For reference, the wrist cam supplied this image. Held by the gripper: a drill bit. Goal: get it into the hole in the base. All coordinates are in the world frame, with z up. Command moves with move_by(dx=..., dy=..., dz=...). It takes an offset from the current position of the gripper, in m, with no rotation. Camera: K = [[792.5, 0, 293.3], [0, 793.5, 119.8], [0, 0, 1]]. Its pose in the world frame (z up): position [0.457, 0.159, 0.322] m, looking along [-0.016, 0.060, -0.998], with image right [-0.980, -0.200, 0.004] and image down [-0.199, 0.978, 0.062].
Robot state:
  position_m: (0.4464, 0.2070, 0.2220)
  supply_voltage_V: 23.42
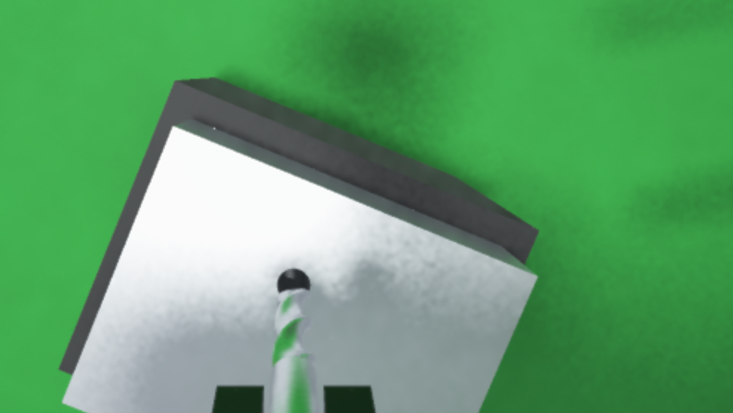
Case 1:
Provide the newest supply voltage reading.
23.42 V

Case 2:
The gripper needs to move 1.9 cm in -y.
move_by(dx=0.0000, dy=-0.0190, dz=0.0000)

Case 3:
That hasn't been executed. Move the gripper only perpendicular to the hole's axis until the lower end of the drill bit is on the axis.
move_by(dx=0.0000, dy=0.0000, dz=0.0000)
